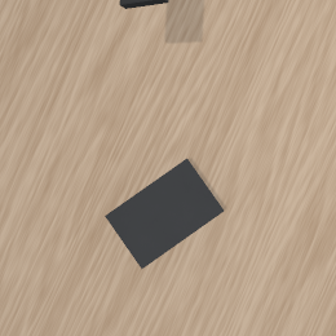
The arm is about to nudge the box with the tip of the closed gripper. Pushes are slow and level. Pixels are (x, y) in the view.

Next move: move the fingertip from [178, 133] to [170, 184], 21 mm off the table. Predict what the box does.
It slides, and turns clockwise by about 15° (seen from above).
